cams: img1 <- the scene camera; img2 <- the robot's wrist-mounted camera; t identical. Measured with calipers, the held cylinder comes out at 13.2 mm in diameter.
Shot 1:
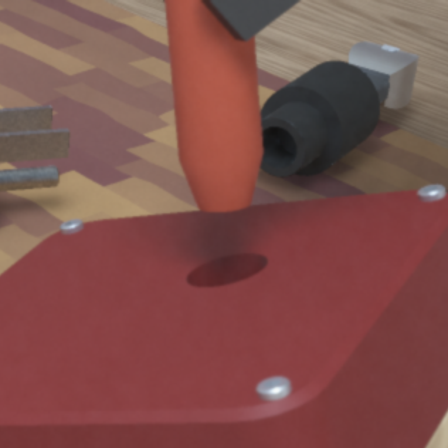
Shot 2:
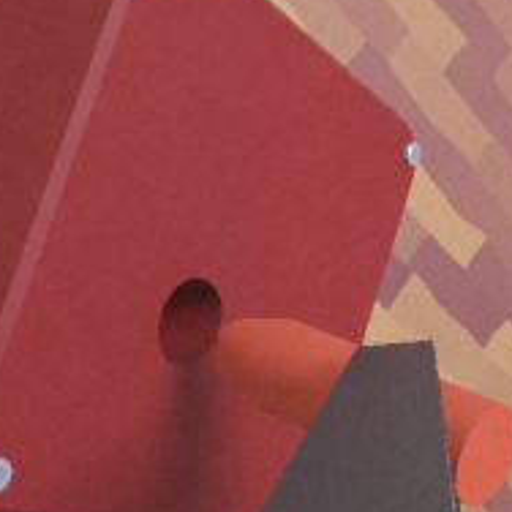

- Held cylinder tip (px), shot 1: (224, 205)
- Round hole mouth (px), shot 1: (226, 270)
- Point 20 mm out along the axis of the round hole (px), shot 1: (198, 151)
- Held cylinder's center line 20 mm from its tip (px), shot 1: (214, 78)
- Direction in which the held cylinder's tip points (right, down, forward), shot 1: [0.11, 0.93, 0.36]
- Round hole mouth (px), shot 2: (191, 322)
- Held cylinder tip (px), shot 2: (237, 347)
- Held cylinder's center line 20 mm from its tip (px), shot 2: (340, 391)
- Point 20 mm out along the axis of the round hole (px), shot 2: (302, 351)
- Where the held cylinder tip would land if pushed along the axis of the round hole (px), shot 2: (181, 332)
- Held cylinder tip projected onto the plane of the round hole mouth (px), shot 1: (238, 264)
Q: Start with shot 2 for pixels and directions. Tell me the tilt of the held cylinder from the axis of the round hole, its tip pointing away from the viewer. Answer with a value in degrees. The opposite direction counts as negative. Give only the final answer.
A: 7
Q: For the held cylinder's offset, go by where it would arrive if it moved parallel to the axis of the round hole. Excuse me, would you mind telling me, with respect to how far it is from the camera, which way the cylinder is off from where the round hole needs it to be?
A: Too near the camera
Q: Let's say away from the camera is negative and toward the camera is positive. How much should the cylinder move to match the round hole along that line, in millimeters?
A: -1.4 mm
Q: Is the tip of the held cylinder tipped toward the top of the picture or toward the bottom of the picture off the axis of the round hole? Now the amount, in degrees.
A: 6 degrees up
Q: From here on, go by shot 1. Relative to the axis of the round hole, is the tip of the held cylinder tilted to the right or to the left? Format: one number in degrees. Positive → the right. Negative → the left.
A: -9
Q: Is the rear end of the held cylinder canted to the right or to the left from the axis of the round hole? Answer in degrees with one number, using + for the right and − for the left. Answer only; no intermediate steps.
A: 9
